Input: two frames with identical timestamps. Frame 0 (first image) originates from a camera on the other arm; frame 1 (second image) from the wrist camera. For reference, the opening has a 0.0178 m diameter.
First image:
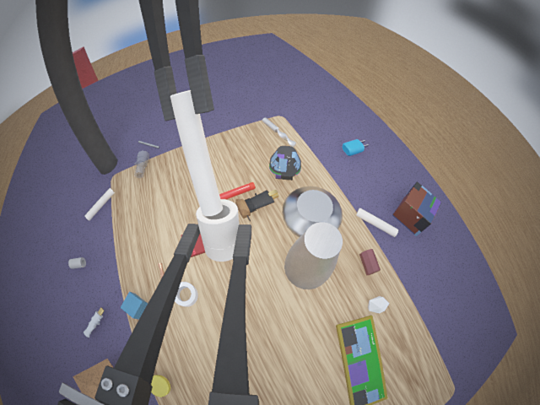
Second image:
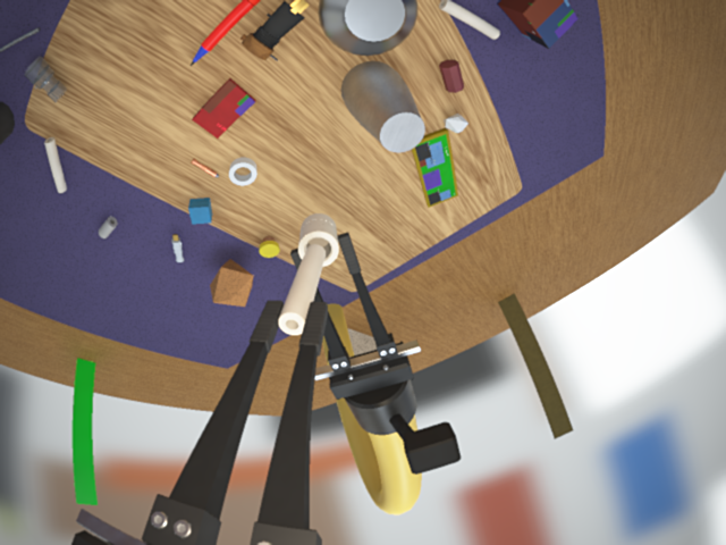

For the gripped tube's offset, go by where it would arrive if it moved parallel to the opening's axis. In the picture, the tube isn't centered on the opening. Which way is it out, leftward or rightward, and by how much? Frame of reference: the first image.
Leftward, 2.8 mm

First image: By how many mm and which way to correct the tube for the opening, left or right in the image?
2.8 mm right

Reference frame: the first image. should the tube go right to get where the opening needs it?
yes

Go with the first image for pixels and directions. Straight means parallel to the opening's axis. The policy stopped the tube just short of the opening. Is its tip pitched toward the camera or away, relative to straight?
Its tip is pitched toward the camera.

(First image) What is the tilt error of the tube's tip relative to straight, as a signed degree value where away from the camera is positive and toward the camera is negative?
-6°

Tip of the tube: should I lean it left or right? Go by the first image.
Left.

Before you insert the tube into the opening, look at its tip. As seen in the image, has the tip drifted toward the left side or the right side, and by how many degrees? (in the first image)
The right side, 6 degrees

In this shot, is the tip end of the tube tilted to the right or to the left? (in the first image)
It's tilted to the right.
